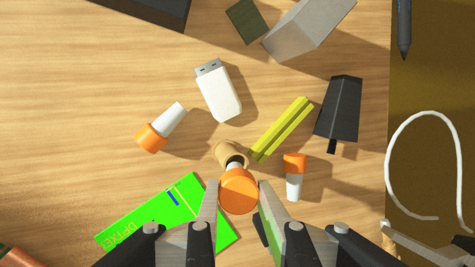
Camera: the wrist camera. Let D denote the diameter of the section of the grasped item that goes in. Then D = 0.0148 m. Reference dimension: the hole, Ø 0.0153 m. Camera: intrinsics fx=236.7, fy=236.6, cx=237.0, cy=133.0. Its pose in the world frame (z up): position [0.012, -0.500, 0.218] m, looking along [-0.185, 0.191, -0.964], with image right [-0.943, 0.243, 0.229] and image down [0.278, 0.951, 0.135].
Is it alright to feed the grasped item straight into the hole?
No. Swing the grasped item's rear end 10° right, pivoting on its leading end. Shift the grasped item 2 mm right and 1 mm up in the image. Then guide it straight in.

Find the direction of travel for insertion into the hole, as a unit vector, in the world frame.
[0.00, 0.00, -1.00]

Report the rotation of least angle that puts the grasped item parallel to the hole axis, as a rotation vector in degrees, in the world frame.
[-1, -10, 0]

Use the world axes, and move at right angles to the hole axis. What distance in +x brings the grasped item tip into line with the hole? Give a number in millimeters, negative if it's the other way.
-3

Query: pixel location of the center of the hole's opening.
[236, 165]

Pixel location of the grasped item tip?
[234, 169]

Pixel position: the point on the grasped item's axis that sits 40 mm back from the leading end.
[238, 195]

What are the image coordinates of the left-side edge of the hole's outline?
[225, 166]

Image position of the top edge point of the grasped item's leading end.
[234, 161]

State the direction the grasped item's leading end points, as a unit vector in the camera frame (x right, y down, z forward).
[-0.06, -0.17, 0.98]

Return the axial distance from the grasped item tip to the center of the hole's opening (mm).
6 mm

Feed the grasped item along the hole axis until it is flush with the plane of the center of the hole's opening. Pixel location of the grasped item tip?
[232, 167]
